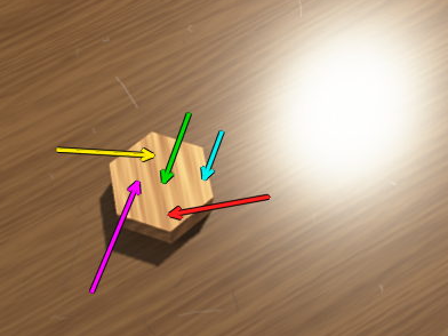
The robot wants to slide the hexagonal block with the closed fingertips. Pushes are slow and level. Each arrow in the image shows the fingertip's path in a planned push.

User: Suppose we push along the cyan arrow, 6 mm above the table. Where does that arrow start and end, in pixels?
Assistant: From [221, 132] to [204, 178]

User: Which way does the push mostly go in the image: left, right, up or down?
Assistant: down

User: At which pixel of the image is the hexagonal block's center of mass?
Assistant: [161, 187]

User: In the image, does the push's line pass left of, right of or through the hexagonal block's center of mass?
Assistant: Right of it

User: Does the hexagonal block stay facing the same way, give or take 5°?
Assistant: No
